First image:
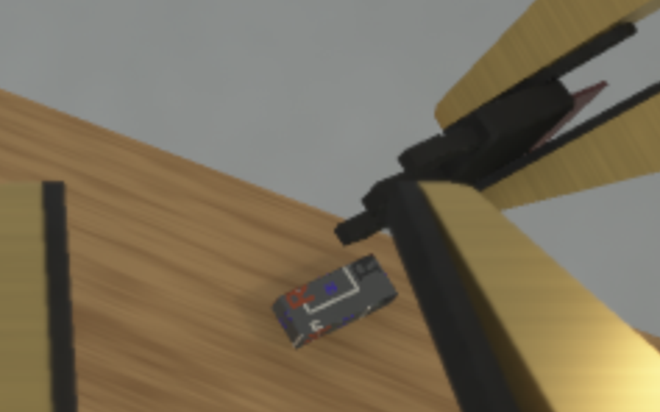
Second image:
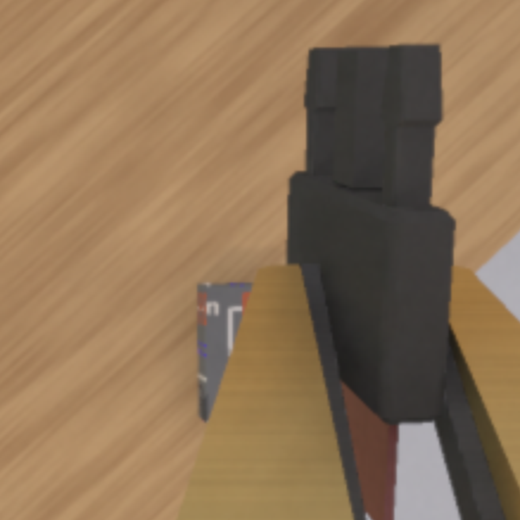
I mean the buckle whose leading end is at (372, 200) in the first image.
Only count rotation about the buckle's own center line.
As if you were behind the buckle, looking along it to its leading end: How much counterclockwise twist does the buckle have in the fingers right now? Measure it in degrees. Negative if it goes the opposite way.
-8.6

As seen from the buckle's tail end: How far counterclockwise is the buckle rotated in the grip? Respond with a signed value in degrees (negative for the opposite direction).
-8.6

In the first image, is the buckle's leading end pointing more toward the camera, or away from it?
toward
